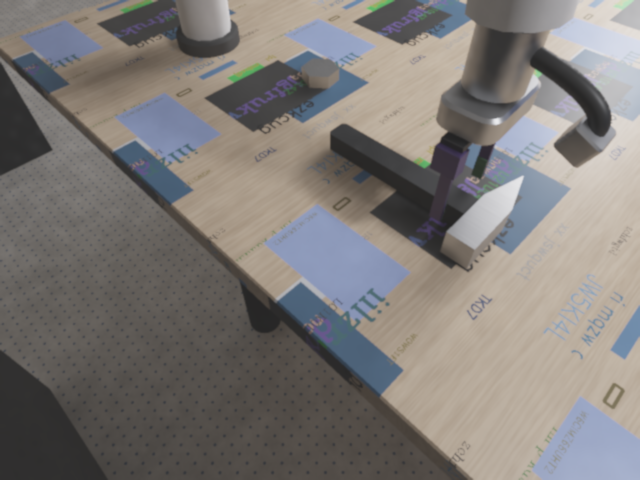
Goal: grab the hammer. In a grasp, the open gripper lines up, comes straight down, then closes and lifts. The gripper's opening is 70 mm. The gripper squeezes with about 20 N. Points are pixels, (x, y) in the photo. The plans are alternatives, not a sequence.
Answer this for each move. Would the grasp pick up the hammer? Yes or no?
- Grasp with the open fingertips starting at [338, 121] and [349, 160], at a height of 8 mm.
No
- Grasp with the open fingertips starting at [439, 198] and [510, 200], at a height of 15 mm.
No
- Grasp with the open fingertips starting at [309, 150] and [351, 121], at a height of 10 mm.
No
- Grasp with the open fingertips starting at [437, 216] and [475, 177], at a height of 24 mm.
No
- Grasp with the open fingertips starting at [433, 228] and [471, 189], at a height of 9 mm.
Yes
